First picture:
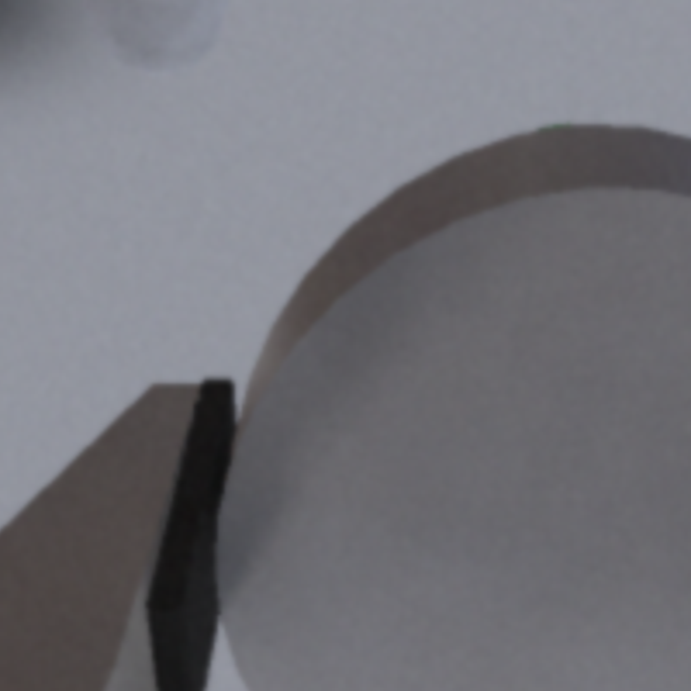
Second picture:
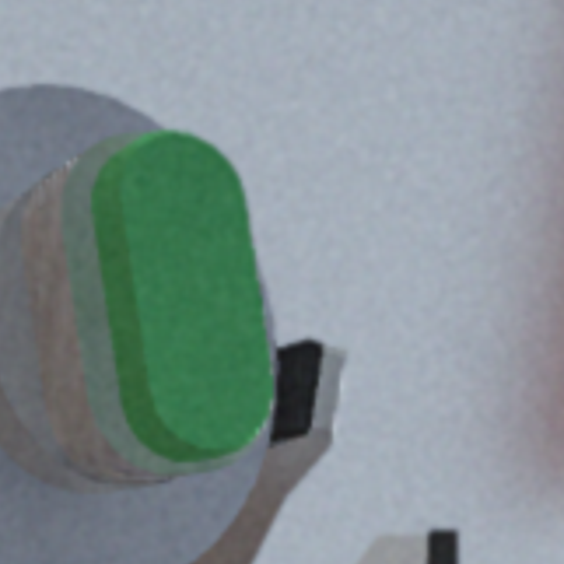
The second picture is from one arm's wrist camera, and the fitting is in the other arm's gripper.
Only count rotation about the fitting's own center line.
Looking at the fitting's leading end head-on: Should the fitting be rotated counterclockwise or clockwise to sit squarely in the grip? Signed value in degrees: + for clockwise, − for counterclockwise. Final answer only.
20
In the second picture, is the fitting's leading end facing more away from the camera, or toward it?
Toward
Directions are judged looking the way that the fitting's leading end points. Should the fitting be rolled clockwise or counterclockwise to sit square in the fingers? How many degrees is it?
Counterclockwise, 20°
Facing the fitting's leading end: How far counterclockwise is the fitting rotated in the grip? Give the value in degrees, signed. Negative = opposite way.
20
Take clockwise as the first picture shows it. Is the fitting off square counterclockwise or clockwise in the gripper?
Clockwise
